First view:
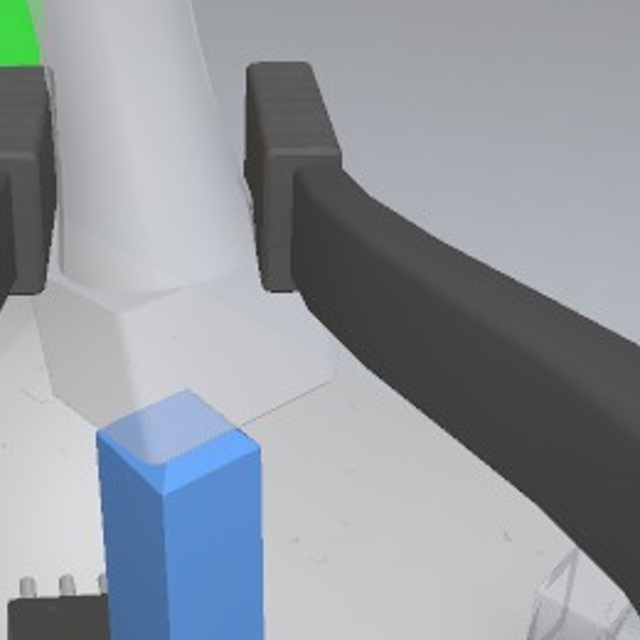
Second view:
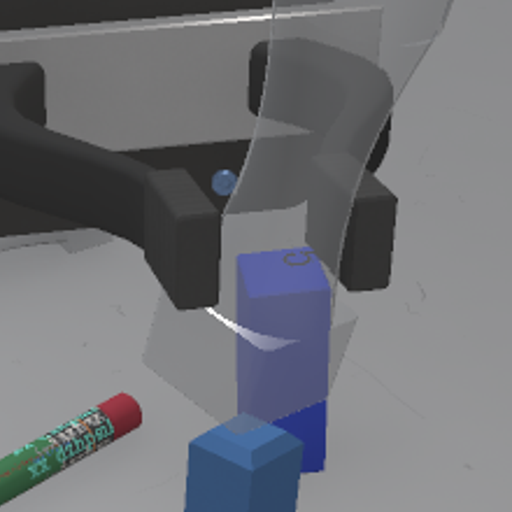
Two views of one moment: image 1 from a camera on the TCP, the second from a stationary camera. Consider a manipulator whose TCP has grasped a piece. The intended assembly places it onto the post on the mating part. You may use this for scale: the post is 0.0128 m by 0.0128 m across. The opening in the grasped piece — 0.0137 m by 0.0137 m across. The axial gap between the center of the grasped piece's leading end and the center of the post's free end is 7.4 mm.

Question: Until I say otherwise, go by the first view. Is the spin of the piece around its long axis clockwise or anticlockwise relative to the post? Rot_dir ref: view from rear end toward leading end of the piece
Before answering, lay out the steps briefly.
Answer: Across its leading end, its midline runs from (96, 429) to (276, 345)
Matched to the post, that would run from (99, 431) to (273, 344)
So it's rolled about 3° clockwise
Final answer: clockwise
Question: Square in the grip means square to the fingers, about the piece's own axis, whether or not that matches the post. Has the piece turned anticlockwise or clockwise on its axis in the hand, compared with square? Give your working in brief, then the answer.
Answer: Across its leading end, its midline runs from (96, 429) to (276, 345)
Square in the fingers, that would run from (84, 405) to (297, 366)
So it's rolled about 30° anticlockwise
Final answer: anticlockwise
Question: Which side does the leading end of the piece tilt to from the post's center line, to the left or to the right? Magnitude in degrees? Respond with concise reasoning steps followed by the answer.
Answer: Leading end at (190, 385)
30 mm back along its center line: (131, 106)
If it were straight, that would be at (179, 115)
The difference has a component of 47.9 px to the left
At about 10.5 px/mm, that's 47.9 / 10.5 = 4.6 mm
Its rear end leans asin(4.6 / 30) = 9° that way, so its leading end points to the right
Final answer: 9° right
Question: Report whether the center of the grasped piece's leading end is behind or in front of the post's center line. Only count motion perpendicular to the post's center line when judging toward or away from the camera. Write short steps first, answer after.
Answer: The first view: leading end at (190, 385), post at (176, 423)
The second view: leading end at (234, 379), post at (247, 431)
Let g be the gap along the axis, d the offset away from the first view's camera, and s the offset to the right in the first view
s ≈ 1.6 mm
In the first view it looks 3.6 mm out along the axis: 0.8 g + 0.6 d = 3.6
In the second view it looks 7.9 mm out along the axis: 0.88 g - 0.46 d - 0.15 s = 7.9
Solving: g = 7.3 mm, d = -3.7 mm
Final answer: in front
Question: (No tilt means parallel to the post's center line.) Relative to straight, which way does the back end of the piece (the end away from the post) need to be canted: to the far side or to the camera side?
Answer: Camera side
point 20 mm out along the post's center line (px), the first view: (168, 260)
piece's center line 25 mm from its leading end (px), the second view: (279, 239)
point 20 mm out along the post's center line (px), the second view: (258, 314)
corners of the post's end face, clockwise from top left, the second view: (207, 430), (243, 412), (287, 431), (251, 450)
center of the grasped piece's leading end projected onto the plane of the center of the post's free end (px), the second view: (231, 420)
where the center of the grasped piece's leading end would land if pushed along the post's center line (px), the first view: (192, 445)
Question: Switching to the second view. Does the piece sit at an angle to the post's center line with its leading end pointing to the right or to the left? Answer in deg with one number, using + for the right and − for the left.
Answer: -11
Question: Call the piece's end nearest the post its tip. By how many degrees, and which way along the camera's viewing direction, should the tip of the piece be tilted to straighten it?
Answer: 6° toward the camera
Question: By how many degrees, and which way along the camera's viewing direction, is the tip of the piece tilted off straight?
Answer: 6° away from the camera
